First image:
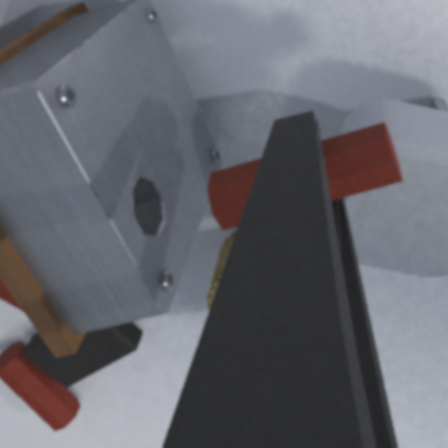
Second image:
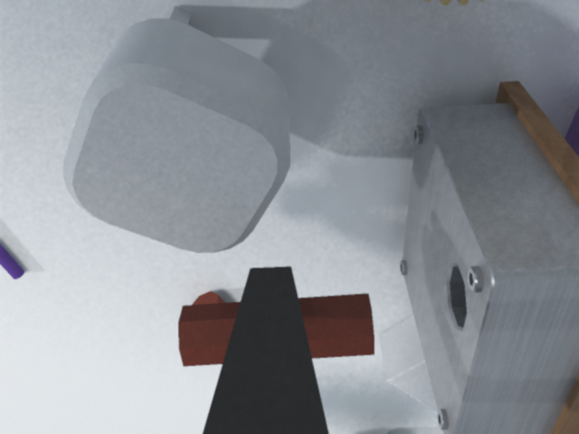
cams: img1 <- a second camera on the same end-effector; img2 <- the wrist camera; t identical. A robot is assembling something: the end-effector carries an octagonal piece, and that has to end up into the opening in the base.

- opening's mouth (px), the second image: [456, 296]
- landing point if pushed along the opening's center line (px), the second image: [463, 319]
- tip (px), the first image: [221, 200]
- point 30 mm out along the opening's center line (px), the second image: [309, 303]
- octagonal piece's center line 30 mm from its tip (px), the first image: [359, 161]
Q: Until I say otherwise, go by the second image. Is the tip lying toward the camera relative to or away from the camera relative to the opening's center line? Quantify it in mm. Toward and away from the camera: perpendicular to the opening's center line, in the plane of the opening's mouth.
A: toward, 3.3 mm
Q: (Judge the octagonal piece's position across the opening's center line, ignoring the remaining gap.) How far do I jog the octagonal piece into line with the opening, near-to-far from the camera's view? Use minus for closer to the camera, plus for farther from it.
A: +3.3 mm
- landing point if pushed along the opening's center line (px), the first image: [140, 220]
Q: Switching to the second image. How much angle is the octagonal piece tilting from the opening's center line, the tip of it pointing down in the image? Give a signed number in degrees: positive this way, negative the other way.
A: -1
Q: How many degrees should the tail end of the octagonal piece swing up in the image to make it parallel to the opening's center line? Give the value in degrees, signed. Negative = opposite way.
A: +1
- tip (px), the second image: [370, 324]
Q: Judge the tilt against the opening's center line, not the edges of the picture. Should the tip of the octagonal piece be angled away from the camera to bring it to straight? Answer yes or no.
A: yes
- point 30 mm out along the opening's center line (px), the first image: [278, 173]
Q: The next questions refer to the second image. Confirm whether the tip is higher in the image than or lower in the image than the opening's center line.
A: lower
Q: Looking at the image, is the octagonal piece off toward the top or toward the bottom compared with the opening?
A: It's off toward the bottom of the image.
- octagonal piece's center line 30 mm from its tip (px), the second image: [220, 333]
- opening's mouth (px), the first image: [150, 205]
